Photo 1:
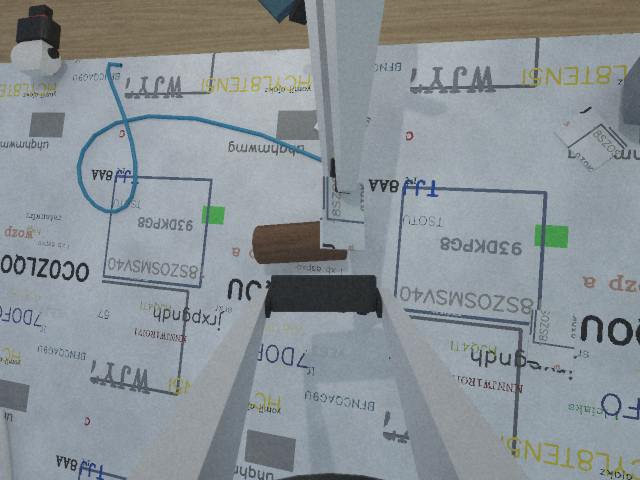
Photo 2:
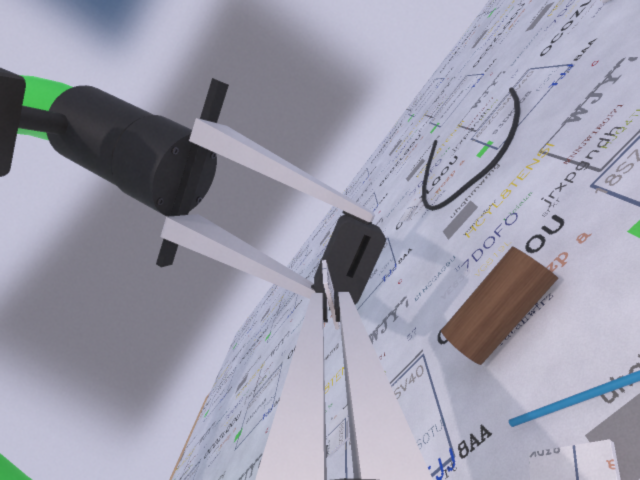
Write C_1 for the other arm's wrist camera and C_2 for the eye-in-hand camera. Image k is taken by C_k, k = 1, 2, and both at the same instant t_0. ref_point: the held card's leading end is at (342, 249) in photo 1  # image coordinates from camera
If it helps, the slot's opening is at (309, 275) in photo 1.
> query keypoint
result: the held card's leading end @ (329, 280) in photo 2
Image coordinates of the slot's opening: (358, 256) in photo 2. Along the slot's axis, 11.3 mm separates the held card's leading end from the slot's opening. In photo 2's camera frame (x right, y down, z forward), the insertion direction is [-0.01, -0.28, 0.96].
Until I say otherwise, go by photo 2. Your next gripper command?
Turn the held card 35 deg clockwise, as seen from its tail end. Move the held card 18.0 mm right and 6.3 mm to the near side. Then push it straight in.

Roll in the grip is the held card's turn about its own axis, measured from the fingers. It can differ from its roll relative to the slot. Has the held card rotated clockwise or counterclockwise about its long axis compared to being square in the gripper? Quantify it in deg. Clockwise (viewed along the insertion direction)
Counterclockwise, 11 deg
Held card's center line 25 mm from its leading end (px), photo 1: (342, 195)
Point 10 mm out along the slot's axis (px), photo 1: (310, 254)
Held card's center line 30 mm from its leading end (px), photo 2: (331, 304)
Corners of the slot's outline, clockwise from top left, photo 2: (364, 234), (371, 237), (352, 278), (346, 275)
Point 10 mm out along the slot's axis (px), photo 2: (360, 262)
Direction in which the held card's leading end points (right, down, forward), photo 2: [-0.01, -0.28, 0.96]
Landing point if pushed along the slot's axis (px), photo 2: (328, 273)
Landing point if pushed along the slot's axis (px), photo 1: (343, 275)
